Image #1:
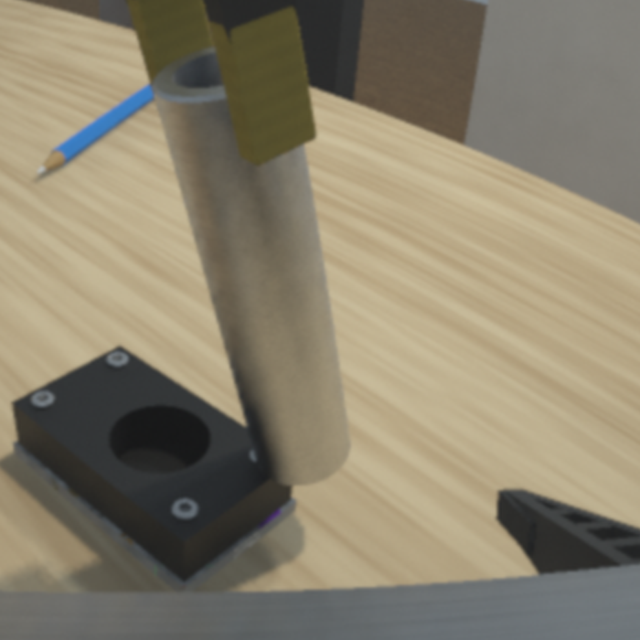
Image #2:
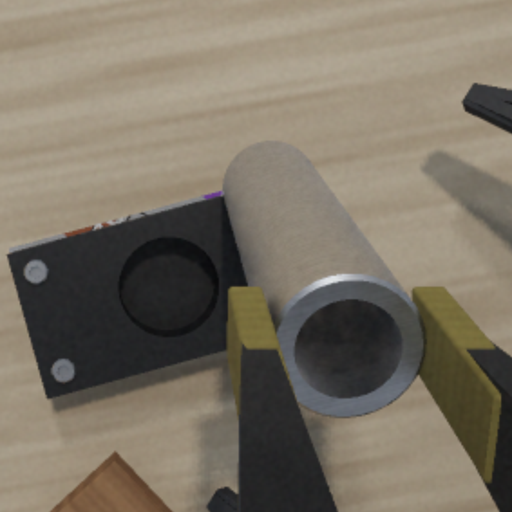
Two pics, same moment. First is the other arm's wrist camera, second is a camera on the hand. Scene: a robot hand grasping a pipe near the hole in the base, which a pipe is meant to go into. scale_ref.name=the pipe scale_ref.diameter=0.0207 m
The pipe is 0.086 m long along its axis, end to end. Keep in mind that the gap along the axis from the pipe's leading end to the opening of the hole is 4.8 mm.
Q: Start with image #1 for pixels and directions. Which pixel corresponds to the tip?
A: (302, 447)
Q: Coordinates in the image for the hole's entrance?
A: (159, 437)
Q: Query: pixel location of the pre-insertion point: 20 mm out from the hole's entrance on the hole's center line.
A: (159, 365)
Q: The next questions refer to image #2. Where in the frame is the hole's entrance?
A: (169, 287)
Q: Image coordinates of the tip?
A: (269, 186)
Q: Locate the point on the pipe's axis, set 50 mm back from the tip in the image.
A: (305, 260)
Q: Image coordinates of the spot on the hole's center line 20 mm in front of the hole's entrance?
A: (173, 296)
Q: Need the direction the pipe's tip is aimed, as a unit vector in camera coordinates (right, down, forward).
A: [0.00, -0.30, 0.96]
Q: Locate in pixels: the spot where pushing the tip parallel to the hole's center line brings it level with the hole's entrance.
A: (266, 187)
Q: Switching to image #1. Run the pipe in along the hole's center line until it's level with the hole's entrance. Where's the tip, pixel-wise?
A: (300, 463)
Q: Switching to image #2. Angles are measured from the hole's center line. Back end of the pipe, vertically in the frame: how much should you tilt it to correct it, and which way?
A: 15°, up
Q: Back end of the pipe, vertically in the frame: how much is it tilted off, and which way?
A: 15°, down
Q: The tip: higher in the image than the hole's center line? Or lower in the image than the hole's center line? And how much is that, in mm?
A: higher, 22.7 mm
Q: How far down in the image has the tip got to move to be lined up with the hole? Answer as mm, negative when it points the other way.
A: 22.7
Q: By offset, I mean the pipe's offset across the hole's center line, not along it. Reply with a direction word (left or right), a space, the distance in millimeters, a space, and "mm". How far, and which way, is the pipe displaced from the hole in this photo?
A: right 22.0 mm
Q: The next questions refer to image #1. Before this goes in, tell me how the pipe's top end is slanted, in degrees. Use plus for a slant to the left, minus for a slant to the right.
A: +14°
